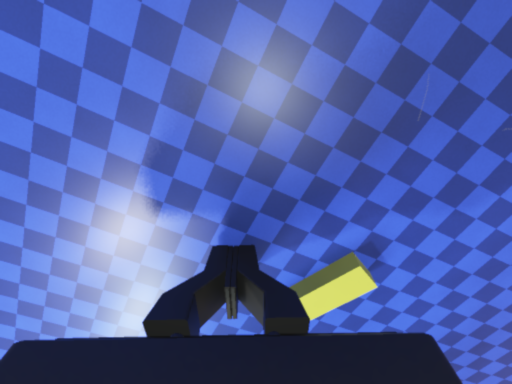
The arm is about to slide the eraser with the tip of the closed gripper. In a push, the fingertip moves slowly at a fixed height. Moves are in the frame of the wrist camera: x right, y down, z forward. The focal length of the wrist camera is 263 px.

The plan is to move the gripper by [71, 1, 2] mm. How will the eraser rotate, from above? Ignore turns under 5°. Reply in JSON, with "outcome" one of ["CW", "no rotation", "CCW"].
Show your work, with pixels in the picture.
The push goes from [234, 260] to [364, 262].
In the picture, it goes mostly right.
The center of mass is at [325, 289].
The push's line passes above the center of mass.
Pushing right, above the center of mass, turns it clockwise.
Answer: {"outcome": "CW"}

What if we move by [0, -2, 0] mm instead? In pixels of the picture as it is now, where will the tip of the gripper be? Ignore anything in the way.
[234, 257]

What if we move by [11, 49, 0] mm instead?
[254, 350]
